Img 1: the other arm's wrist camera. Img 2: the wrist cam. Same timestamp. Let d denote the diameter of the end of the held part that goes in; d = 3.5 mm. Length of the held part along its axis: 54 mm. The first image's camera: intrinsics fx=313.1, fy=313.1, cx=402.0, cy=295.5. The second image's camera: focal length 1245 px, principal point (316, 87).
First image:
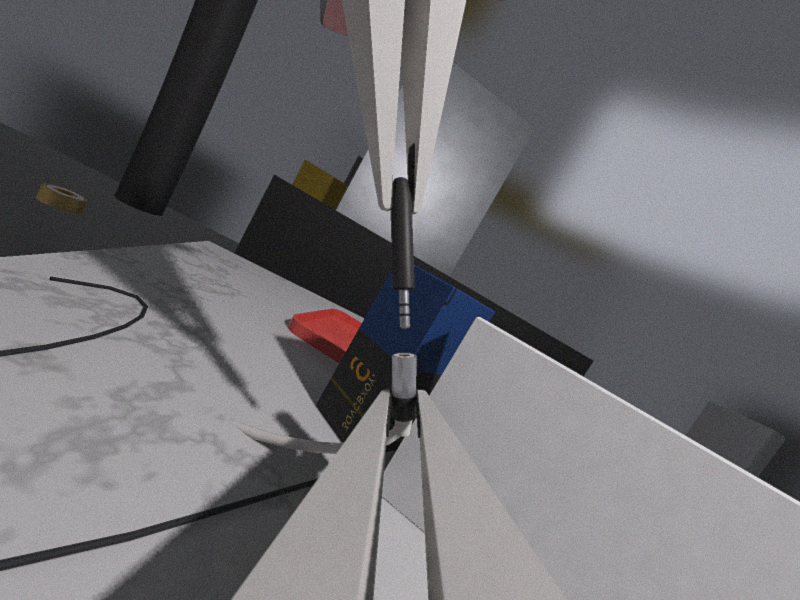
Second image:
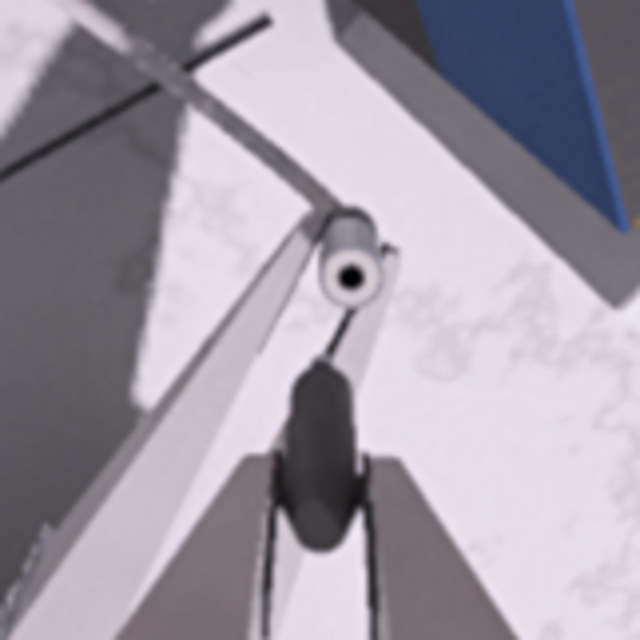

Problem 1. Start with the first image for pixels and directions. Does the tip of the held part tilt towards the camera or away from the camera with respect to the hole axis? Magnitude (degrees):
towards, 5.9°
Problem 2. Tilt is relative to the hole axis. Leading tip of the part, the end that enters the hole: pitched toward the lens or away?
Toward the lens
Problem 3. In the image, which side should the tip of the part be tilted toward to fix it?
Left
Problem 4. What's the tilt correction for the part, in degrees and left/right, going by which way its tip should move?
2.6° left
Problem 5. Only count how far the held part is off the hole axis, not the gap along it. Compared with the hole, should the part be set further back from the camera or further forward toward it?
Further back
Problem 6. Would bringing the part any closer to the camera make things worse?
Yes
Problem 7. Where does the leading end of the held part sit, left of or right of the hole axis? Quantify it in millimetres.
right, 0.1 mm
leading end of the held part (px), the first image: (404, 328)
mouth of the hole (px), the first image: (404, 355)
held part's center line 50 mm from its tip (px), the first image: (400, 191)
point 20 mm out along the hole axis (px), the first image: (405, 303)
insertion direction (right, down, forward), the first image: [-0.01, 1.00, 0.01]
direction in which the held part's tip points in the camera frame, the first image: [0.03, 0.99, -0.10]
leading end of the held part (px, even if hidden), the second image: (321, 365)
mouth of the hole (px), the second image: (351, 277)
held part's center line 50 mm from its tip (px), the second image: (320, 508)
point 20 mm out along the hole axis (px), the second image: (354, 326)
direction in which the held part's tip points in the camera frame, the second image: [0.01, -0.04, 1.00]
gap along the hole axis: 11.4 mm
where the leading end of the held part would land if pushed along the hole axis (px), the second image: (322, 335)
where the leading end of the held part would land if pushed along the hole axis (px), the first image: (404, 360)
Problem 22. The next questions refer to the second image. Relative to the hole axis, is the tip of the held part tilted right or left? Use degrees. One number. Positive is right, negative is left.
-0.4
